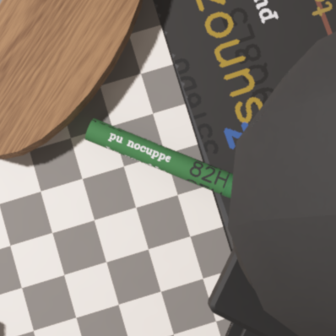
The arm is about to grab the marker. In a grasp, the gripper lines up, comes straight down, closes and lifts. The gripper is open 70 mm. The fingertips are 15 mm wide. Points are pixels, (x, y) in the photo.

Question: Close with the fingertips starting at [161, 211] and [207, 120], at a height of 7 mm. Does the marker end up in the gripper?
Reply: Yes
